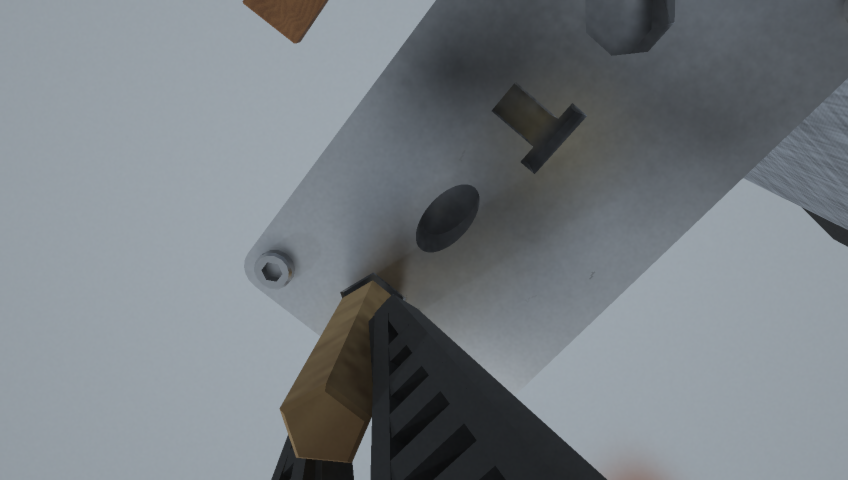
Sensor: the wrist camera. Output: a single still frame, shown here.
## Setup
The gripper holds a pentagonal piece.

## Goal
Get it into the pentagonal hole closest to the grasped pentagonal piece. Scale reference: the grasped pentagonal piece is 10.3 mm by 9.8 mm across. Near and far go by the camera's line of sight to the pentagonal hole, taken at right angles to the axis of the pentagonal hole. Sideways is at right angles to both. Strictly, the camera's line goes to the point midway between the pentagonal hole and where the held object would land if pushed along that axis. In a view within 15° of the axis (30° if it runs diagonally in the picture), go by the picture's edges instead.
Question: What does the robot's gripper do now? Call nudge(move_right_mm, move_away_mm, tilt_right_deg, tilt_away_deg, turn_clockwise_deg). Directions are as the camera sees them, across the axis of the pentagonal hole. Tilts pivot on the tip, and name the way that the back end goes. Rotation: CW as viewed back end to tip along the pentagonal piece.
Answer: nudge(-0.1, 0.0, -2, 3, -1)
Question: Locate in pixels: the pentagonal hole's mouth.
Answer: [372, 305]
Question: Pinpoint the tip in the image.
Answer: [371, 308]
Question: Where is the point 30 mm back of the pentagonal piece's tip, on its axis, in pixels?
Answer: [335, 399]
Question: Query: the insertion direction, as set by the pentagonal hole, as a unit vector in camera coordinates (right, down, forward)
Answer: [0.10, -0.28, 0.95]
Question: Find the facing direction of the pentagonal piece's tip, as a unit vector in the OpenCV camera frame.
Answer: [0.05, -0.24, 0.97]
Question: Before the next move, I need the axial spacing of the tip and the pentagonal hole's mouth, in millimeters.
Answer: 1.3 mm
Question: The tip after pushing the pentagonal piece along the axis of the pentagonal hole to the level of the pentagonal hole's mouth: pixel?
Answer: [373, 305]
